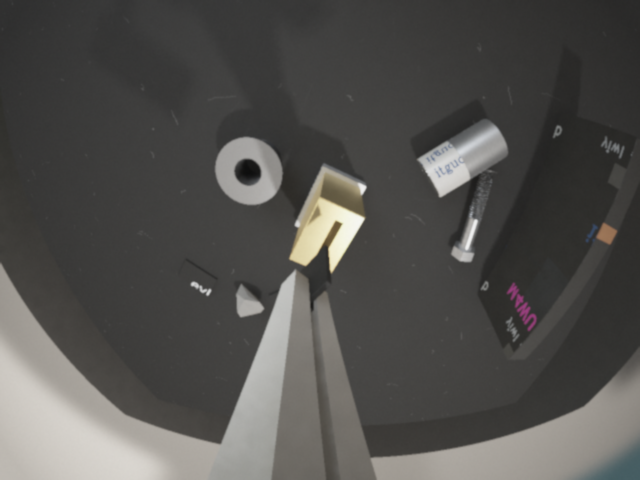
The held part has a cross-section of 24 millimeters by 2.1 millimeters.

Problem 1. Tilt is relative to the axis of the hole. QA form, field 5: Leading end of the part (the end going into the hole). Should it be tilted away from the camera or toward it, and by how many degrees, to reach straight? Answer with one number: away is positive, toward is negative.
-10°
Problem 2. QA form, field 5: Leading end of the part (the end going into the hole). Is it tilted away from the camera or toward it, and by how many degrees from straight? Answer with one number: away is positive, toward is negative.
10°
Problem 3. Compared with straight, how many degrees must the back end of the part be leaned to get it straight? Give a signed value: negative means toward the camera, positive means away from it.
+10°
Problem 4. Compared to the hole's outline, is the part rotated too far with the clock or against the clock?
with
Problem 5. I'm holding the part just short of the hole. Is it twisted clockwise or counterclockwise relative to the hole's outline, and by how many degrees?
Clockwise, 16 degrees.
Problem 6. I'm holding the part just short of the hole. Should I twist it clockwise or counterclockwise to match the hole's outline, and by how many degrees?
Counterclockwise, 16 degrees.
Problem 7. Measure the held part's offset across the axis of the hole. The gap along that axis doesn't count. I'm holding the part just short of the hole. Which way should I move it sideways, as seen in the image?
Right.
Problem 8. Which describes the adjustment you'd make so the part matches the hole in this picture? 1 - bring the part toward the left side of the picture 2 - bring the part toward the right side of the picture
2
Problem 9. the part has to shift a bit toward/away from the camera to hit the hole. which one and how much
toward, 2.6 mm
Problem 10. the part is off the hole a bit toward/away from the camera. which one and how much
away, 2.6 mm
